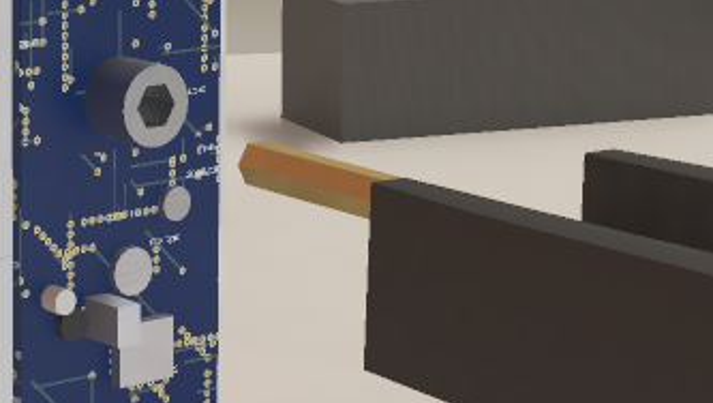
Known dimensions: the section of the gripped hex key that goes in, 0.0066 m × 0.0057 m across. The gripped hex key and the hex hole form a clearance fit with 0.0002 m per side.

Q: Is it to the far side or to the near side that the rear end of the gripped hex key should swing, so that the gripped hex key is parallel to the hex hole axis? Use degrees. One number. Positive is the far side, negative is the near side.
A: -2
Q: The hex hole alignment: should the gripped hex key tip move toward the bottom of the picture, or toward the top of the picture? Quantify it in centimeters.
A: up, 0.44 cm
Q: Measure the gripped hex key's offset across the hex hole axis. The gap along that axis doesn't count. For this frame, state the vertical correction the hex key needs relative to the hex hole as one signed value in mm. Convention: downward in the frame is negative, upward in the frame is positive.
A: +4.4 mm
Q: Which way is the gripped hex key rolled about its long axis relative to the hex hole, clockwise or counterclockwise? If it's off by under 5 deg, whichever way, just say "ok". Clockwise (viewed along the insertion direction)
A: ok
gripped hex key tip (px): [253, 162]
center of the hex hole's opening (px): [156, 106]
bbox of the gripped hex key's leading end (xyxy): [236, 140, 270, 183]
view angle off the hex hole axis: 41 deg
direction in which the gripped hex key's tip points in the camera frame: [-0.60, -0.14, 0.79]
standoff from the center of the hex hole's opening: 2.23 cm
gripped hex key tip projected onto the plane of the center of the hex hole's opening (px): [150, 136]
